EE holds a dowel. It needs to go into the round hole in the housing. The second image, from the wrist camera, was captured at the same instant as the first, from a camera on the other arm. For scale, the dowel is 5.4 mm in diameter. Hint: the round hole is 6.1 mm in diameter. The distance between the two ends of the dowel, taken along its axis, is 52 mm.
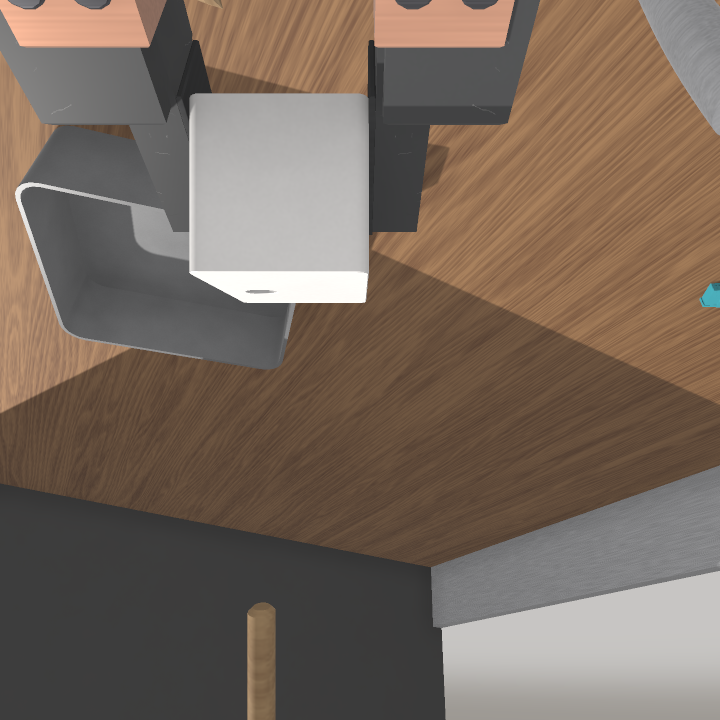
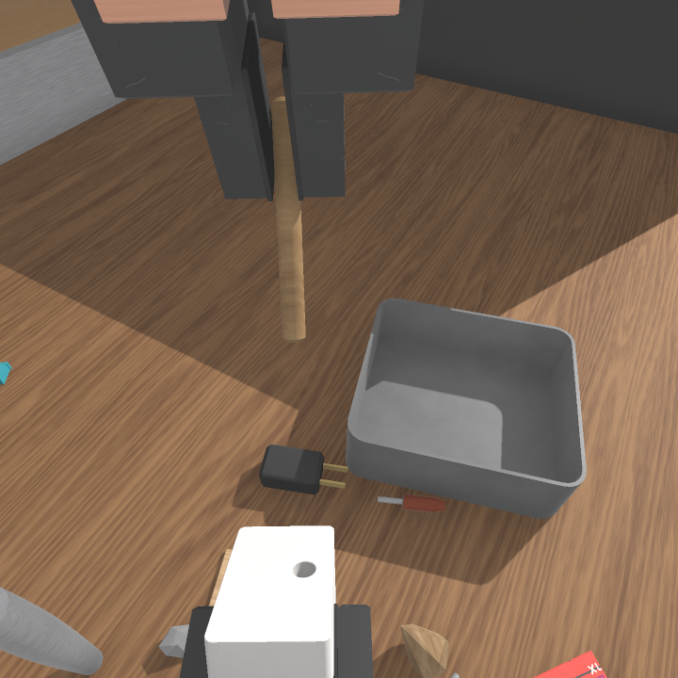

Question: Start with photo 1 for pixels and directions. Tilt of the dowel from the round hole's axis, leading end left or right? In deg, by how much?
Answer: 0°
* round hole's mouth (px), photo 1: (262, 292)
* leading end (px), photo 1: (261, 606)
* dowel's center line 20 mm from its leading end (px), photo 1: (261, 708)
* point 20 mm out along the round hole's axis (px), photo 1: (261, 393)
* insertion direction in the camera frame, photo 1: [0.00, -1.00, 0.01]
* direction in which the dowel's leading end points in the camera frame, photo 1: [0.00, -1.00, 0.00]
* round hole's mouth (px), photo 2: (303, 569)
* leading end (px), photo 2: (294, 341)
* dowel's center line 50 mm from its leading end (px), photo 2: (284, 110)
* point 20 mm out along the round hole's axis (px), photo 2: (301, 501)
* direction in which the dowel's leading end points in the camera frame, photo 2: [0.02, 0.97, 0.24]
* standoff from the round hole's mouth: 62.1 mm
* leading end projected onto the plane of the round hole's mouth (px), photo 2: (304, 568)
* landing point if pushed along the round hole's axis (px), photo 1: (262, 292)
